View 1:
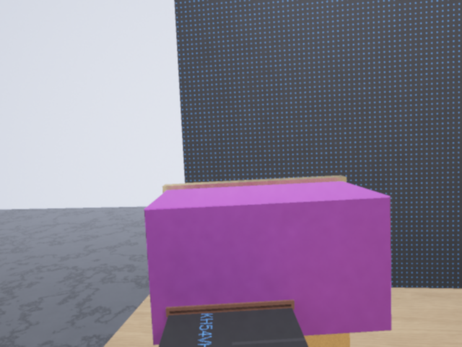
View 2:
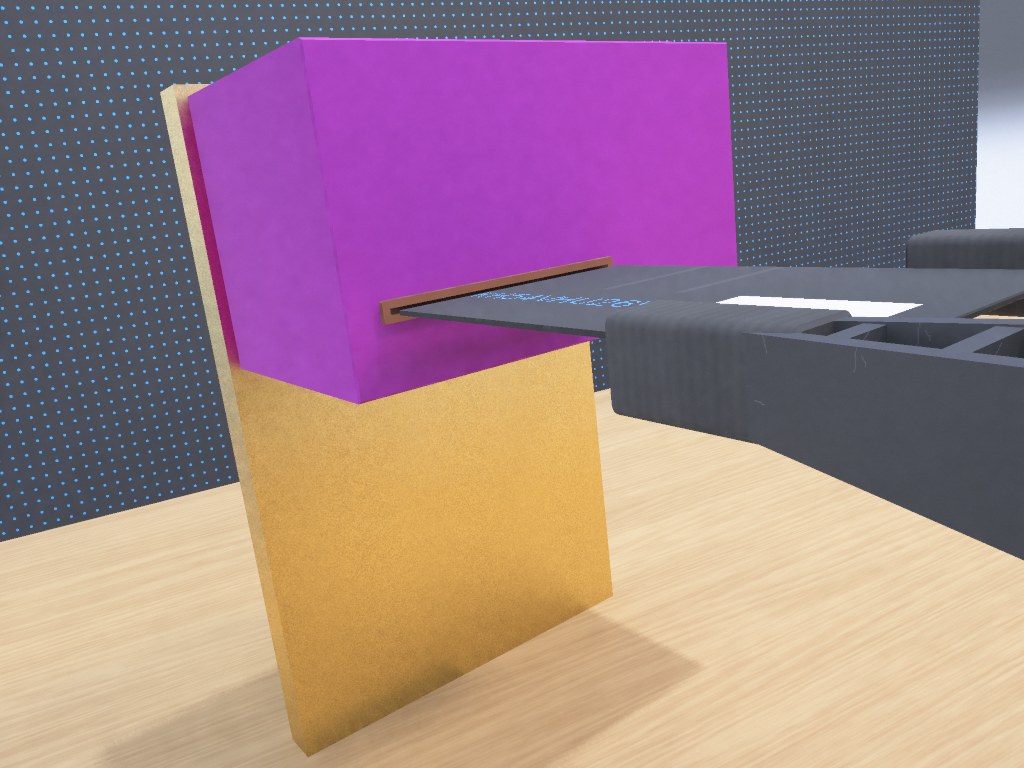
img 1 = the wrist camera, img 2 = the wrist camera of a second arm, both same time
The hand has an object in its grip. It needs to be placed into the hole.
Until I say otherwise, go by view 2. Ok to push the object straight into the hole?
Yes. It's lined up and straight, so guide it straight in.
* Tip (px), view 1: (230, 312)
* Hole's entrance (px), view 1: (230, 309)
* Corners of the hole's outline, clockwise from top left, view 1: (171, 311), (288, 304), (288, 306), (171, 313)
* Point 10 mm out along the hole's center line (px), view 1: (231, 320)
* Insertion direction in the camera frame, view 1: [-0.03, -0.08, 1.00]
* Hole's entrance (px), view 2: (509, 287)
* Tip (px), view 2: (518, 287)
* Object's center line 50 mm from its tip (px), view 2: (726, 297)
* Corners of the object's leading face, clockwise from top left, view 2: (405, 308), (612, 265), (612, 270), (406, 313)
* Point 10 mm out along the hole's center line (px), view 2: (541, 288)
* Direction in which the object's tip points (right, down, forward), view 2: [-0.61, -0.12, 0.79]
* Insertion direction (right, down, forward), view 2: [-0.61, -0.12, 0.79]
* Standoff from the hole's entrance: 3.0 mm
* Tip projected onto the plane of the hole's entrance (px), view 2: (509, 287)
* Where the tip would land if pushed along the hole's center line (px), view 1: (230, 309)
